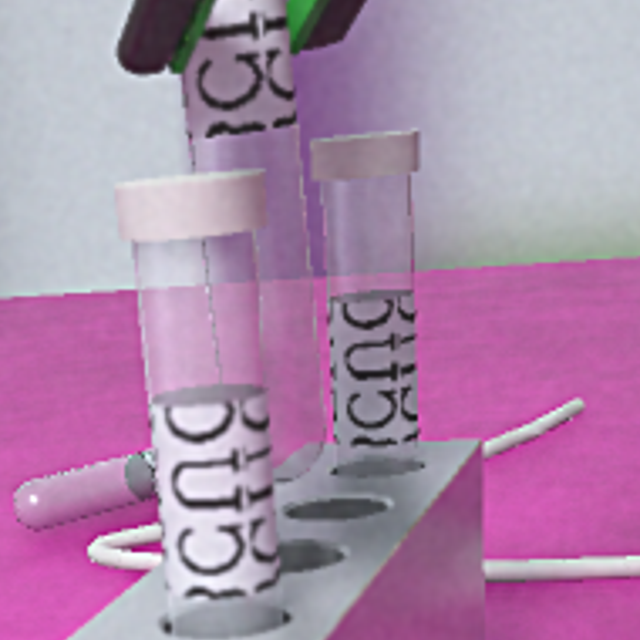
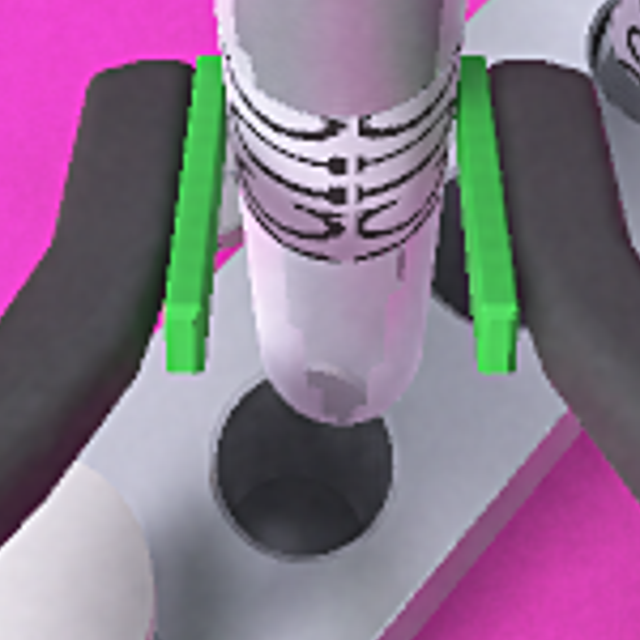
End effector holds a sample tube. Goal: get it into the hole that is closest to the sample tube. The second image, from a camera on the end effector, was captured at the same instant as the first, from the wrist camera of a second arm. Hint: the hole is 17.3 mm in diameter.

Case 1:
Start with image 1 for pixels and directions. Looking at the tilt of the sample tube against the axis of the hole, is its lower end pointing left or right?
right
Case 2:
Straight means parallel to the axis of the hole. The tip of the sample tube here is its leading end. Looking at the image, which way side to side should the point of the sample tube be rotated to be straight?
Left
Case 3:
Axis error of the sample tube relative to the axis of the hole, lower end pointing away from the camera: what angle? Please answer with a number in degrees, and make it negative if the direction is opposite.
1.3
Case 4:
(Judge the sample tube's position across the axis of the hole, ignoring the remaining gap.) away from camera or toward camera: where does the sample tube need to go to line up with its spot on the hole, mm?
toward camera, 7.2 mm
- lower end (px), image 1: [281, 480]
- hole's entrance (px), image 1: [287, 556]
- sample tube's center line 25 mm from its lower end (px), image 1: [262, 309]
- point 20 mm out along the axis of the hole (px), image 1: [278, 420]
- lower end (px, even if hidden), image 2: [341, 359]
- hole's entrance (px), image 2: [305, 458]
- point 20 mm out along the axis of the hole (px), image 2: [312, 400]
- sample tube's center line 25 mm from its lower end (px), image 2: [341, 270]
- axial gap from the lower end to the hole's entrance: 9.7 mm
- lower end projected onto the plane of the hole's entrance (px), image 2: [336, 389]
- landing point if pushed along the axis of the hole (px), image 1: [285, 543]
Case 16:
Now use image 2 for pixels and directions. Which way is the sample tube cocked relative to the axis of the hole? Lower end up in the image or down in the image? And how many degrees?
0.1° up
